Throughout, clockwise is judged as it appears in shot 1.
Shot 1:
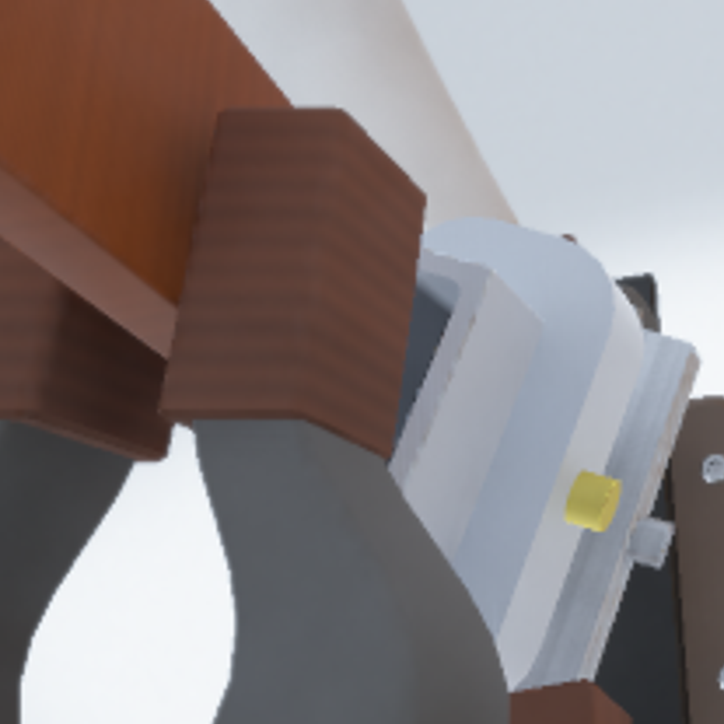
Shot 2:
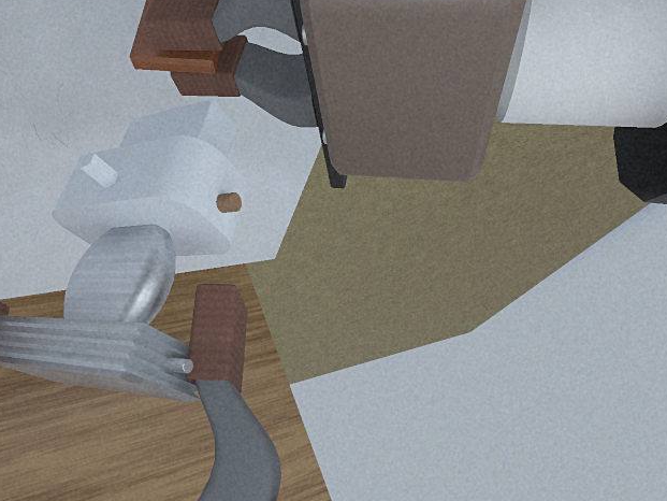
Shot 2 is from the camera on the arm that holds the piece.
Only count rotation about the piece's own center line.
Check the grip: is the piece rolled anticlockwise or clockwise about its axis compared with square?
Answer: Clockwise
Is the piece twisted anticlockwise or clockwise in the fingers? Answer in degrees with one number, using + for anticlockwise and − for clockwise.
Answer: -25
